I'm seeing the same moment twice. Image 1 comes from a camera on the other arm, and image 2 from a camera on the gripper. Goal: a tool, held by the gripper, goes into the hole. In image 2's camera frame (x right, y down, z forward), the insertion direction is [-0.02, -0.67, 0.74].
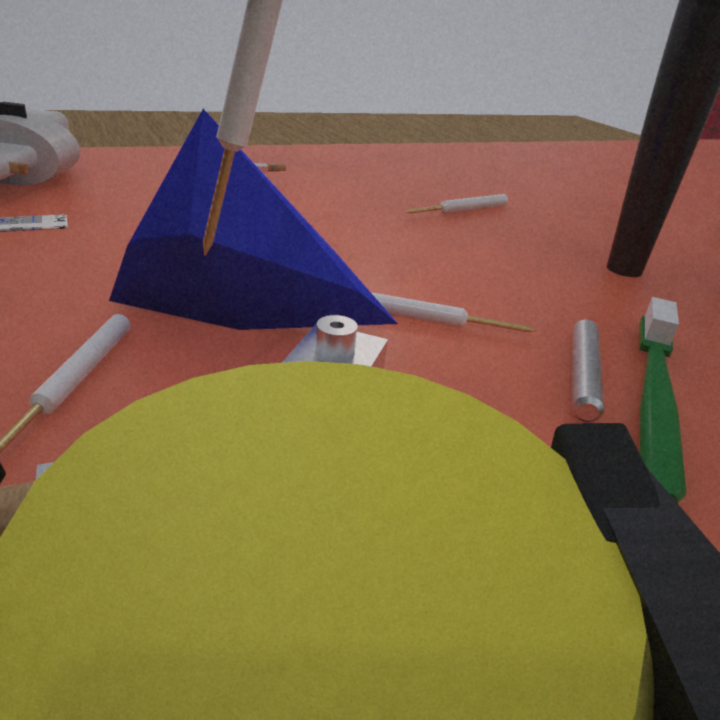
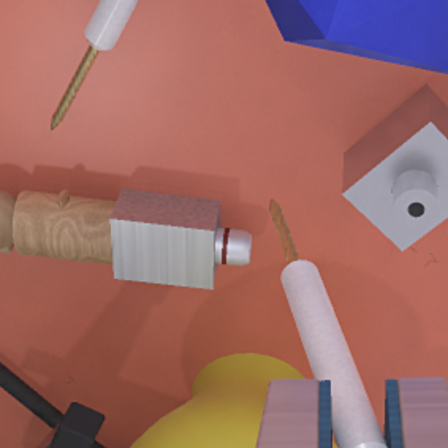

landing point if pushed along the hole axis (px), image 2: (278, 156)
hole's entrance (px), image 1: (337, 324)

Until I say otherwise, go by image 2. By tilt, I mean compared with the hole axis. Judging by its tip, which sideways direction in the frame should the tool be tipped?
Right

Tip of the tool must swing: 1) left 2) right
2

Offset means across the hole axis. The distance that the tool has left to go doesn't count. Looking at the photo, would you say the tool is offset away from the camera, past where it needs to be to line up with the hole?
No
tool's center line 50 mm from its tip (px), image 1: (255, 43)
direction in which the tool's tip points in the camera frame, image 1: [-0.32, 0.87, 0.38]
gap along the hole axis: 0.0187 m
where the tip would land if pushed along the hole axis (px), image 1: (207, 320)
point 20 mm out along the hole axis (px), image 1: (342, 256)

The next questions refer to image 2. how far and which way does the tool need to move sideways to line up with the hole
32.3 mm right

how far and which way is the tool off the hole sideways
32.3 mm left
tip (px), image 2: (271, 199)
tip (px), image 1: (204, 255)
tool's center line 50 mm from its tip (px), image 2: (325, 347)
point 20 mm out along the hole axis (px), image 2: (419, 257)
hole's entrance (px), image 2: (416, 209)
